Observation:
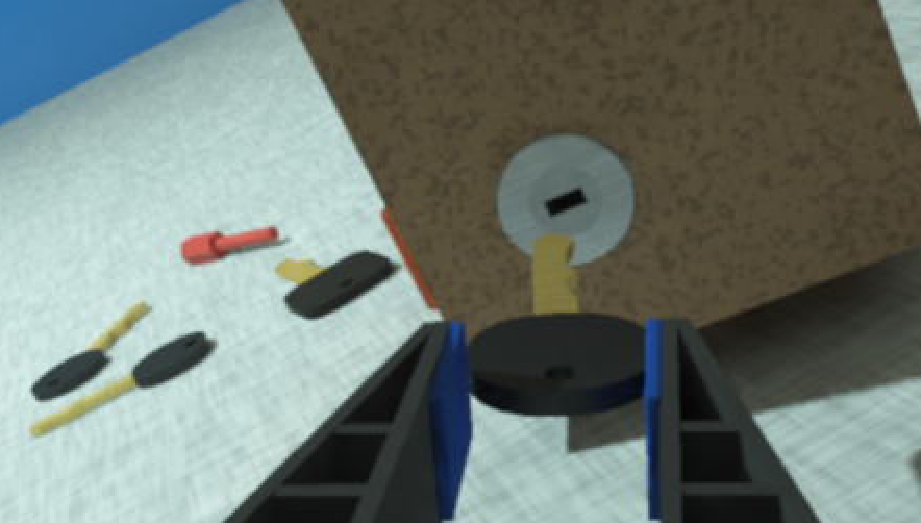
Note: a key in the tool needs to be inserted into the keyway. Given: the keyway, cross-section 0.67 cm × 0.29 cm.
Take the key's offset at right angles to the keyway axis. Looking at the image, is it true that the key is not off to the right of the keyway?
Yes

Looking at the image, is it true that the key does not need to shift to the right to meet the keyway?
No

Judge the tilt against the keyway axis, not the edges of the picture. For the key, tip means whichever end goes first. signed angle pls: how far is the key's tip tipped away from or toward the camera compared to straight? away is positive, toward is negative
+2°

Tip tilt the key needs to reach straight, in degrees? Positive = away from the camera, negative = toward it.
-2°

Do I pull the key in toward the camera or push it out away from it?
Push it out away from the camera, 3 mm.

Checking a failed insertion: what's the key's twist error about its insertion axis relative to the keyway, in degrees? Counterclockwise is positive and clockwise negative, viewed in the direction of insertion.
-21°

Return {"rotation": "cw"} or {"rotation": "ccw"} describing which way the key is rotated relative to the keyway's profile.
{"rotation": "cw"}

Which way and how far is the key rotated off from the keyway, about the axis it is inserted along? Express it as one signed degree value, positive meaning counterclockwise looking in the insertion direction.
-21°

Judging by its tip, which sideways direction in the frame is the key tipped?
Left

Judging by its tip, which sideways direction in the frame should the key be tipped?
Right
